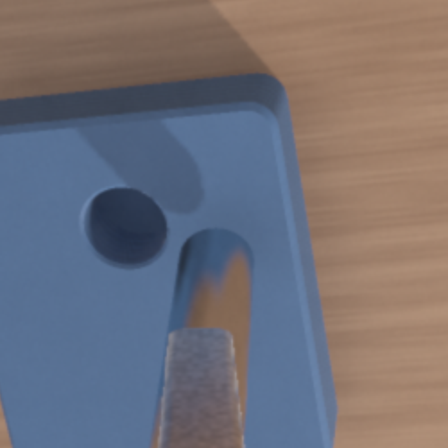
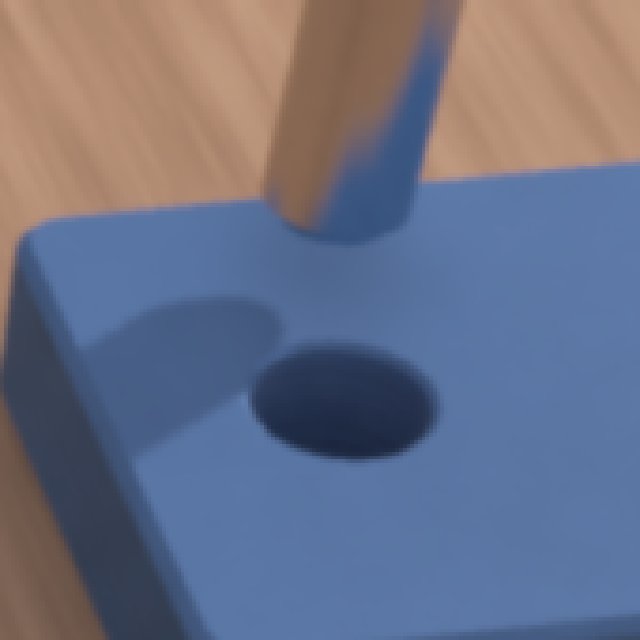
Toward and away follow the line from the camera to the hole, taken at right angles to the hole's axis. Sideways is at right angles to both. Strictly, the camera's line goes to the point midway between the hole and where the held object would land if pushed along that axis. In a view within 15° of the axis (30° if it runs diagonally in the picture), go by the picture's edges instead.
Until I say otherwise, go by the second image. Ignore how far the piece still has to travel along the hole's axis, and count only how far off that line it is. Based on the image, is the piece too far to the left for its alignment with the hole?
Yes

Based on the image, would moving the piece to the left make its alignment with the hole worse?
Yes

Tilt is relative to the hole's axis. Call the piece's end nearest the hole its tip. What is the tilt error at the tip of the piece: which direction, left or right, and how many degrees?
Left, 3°

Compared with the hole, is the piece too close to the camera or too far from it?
Too far

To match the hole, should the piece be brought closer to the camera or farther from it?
Closer

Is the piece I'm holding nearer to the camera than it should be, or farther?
It's farther than it should be.

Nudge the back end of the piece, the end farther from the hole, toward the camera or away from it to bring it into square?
Toward the camera

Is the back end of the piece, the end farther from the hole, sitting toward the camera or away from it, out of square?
Away from it

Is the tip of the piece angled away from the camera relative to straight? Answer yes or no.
no
